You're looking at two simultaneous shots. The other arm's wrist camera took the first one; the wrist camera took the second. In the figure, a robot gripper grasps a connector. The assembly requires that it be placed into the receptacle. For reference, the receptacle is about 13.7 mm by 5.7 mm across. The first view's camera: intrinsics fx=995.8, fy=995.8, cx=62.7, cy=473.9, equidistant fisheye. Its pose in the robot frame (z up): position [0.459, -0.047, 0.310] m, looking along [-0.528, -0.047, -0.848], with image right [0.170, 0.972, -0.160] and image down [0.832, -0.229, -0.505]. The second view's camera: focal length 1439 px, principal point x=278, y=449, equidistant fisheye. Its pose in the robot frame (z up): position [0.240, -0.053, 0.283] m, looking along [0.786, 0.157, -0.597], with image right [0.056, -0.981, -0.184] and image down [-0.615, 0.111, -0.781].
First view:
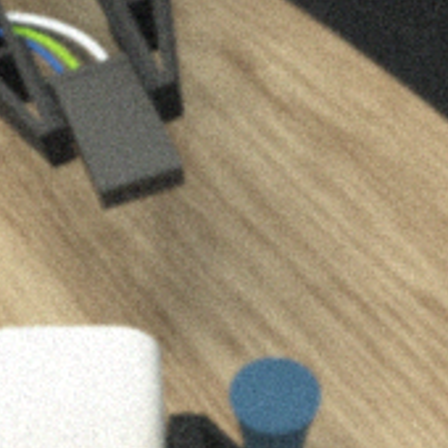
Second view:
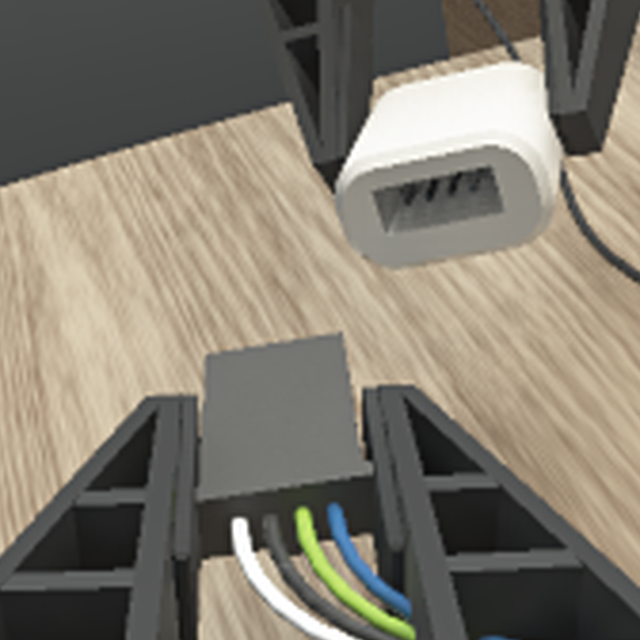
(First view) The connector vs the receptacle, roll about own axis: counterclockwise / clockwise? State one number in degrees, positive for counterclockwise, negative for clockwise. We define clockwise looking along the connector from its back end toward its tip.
-9
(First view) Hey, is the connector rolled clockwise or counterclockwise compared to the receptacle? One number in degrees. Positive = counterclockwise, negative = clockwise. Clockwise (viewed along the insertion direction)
-9
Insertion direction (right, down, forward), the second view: [0.24, -0.56, 0.79]
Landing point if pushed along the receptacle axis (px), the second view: x=340, y=229
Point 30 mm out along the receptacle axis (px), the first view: x=64, y=181
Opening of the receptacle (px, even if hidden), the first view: x=68, y=350
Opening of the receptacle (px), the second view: x=438, y=201
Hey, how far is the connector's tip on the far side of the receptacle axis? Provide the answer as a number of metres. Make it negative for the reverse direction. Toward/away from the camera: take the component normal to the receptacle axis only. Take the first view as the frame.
0.0018
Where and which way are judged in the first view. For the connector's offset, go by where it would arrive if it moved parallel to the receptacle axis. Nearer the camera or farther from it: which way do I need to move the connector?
Nearer the camera.
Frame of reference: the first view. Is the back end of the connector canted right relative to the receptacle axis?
No
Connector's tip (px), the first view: x=143, y=188
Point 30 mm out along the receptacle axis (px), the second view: x=390, y=339
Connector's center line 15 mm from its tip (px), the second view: x=282, y=444
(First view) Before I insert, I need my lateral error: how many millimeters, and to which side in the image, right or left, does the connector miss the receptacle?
11.5 mm, right
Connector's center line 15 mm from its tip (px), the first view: x=111, y=121
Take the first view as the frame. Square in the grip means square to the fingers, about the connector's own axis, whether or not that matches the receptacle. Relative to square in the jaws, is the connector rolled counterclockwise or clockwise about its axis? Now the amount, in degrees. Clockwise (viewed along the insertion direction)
7 degrees counterclockwise
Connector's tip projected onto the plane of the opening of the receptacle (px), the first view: x=156, y=353
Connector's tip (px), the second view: x=278, y=364
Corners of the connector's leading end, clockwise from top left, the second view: x=205, y=352, x=342, y=330, x=350, y=377, x=215, y=399
